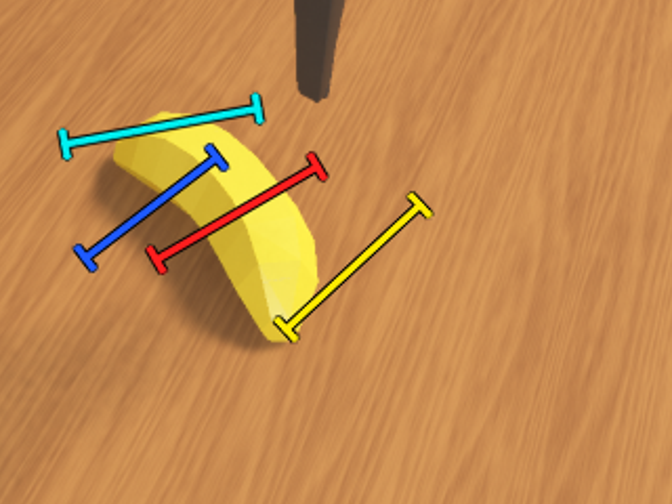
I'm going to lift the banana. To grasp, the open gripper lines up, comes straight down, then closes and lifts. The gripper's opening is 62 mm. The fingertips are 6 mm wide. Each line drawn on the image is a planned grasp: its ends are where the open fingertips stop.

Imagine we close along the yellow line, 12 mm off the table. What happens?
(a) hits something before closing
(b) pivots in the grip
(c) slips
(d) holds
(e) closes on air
e
